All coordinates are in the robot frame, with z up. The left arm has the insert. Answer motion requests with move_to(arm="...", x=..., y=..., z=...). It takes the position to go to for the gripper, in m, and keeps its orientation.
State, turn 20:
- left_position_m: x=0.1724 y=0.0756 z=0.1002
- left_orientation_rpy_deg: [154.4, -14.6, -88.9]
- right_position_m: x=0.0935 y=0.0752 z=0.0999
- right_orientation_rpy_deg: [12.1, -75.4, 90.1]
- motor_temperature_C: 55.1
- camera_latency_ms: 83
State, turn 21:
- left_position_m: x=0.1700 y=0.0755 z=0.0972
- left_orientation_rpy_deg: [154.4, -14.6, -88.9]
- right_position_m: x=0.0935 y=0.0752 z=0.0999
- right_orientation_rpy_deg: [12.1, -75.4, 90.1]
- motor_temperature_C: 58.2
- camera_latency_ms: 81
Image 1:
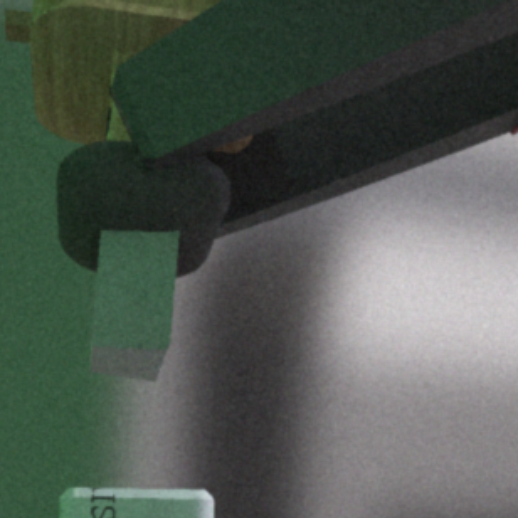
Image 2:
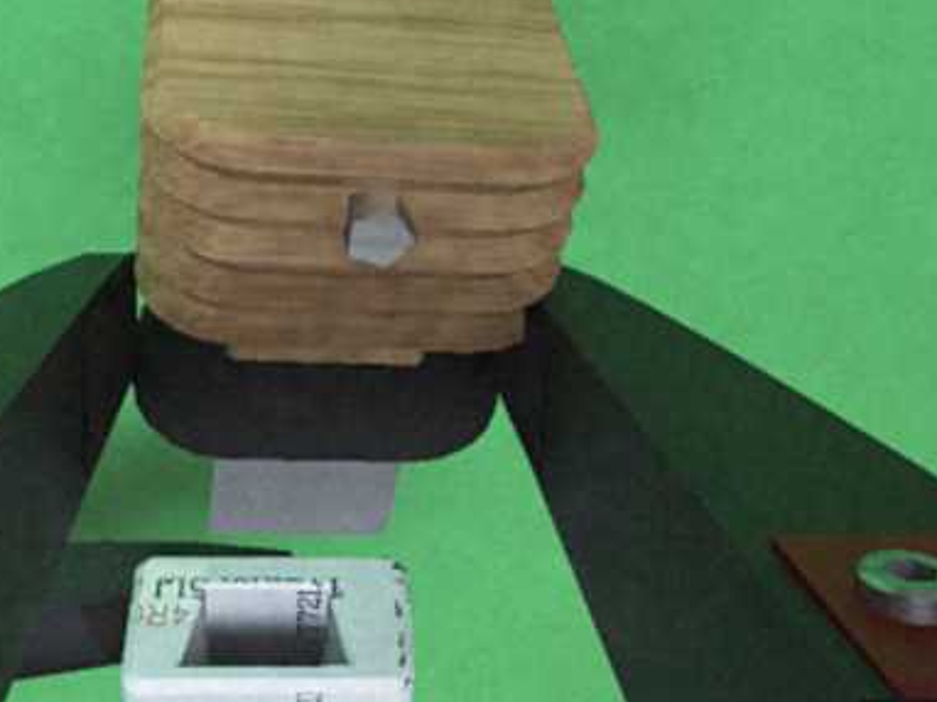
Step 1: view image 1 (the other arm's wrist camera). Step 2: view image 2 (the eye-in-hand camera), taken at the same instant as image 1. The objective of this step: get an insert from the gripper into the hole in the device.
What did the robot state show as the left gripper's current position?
x=0.1700 y=0.0755 z=0.0972
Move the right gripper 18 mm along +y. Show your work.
Now at x=0.0935 y=0.0752 z=0.0999
Move by x=0.0000 y=0.0180 z=0.0000
x: 0.0935 + 0.0000 = 0.0935
y: 0.0752 + 0.0180 = 0.0932
z: 0.0999 + 0.0000 = 0.0999
Answer: move_to(arm="right", x=0.0935, y=0.0932, z=0.0999)
